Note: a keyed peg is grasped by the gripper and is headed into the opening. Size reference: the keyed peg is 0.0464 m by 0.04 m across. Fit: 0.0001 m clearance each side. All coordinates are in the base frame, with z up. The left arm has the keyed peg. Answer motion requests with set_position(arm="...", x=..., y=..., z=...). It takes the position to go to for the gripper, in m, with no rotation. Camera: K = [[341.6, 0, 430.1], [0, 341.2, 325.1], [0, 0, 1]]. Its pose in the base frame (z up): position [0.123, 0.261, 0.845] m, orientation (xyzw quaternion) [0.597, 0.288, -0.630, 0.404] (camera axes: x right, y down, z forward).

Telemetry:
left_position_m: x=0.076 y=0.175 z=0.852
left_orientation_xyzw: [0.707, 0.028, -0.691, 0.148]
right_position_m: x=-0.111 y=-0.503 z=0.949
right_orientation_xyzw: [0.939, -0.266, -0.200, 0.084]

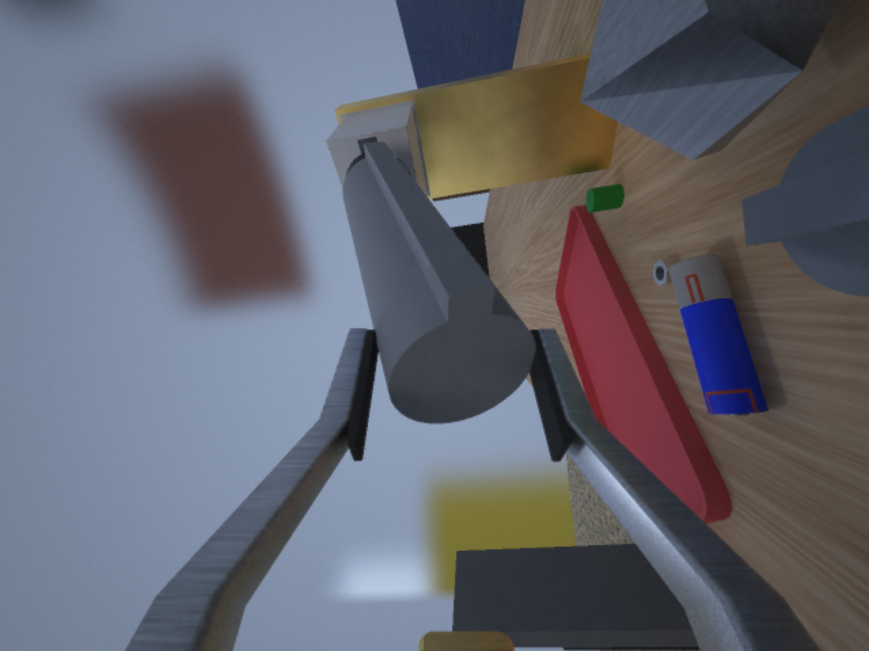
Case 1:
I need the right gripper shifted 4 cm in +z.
set_position(arm="right", x=-0.111, y=-0.503, z=0.989)
